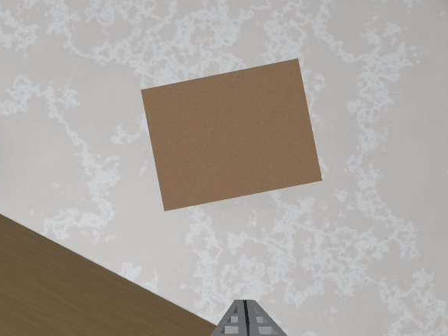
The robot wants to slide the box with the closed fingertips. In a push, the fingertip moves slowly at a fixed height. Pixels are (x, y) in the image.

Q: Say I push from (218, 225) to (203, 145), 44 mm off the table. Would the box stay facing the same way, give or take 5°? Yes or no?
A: No
